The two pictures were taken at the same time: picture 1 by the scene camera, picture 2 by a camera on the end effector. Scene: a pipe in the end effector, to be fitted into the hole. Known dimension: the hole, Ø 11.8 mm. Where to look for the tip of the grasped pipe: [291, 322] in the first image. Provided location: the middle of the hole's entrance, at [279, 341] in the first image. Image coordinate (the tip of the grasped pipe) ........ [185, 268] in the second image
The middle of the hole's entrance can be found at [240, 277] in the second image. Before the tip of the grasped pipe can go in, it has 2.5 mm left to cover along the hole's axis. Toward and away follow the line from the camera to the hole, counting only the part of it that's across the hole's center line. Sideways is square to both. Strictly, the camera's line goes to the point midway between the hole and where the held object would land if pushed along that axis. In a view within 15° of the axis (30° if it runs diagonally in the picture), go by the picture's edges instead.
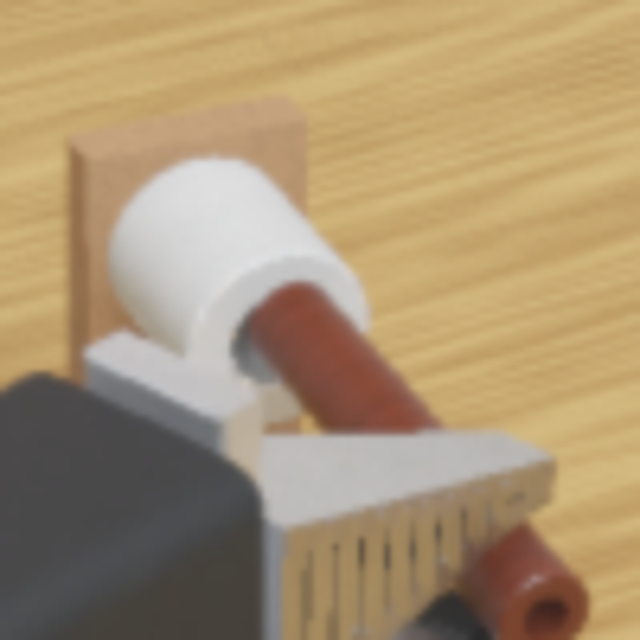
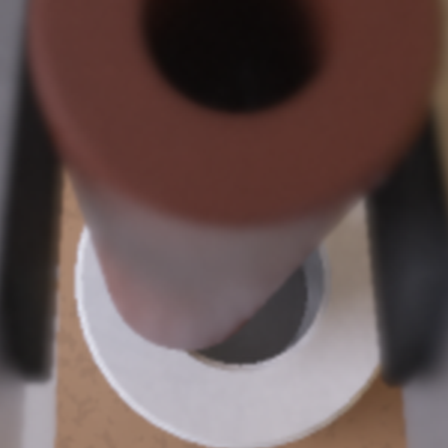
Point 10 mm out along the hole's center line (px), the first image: [314, 382]
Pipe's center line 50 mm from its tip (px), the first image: [480, 542]
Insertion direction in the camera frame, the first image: [-0.39, -0.54, 0.75]
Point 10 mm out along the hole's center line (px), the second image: [249, 262]
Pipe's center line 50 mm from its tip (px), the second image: [214, 130]
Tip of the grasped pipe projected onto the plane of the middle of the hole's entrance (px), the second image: [184, 271]
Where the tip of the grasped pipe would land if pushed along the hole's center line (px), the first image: [282, 311]
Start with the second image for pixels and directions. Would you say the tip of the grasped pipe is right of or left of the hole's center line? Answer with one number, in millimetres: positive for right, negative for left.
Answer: -4
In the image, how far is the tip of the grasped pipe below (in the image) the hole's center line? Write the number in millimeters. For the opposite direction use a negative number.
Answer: 0
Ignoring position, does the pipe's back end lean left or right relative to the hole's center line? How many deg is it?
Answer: 0 degrees
